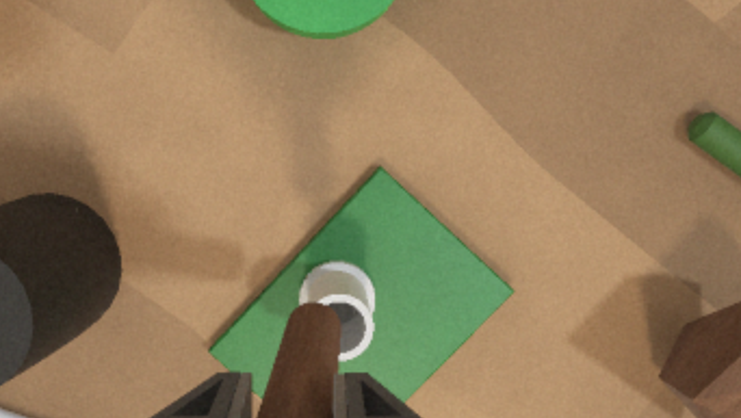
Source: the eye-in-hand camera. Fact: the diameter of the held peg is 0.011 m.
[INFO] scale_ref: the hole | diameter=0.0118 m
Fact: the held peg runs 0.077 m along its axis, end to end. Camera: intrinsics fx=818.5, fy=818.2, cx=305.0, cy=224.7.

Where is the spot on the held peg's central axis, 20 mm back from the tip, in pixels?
(308, 358)
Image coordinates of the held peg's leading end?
(313, 328)
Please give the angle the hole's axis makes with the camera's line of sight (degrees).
15
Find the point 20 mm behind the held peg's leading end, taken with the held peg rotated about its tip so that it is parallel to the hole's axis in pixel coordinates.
(312, 358)
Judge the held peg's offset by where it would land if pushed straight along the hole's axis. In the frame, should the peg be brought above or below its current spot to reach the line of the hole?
Below
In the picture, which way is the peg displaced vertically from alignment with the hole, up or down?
Up
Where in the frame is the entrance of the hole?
(339, 327)
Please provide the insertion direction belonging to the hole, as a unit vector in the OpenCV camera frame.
[0.02, -0.14, 0.99]
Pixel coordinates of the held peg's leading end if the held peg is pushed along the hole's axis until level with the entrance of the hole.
(314, 308)
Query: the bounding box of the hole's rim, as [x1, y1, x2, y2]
[312, 301, 365, 353]
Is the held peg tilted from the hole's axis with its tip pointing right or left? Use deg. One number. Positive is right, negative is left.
2
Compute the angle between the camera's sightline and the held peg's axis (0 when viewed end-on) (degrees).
15
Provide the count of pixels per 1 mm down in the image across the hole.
4.4
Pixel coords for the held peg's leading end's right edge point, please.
(341, 329)
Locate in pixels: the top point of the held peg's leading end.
(313, 302)
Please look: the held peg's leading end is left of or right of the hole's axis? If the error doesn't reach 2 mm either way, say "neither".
left
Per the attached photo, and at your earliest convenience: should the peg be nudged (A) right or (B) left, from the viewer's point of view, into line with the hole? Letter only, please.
A
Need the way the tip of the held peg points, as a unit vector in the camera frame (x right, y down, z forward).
[0.06, -0.14, 0.99]
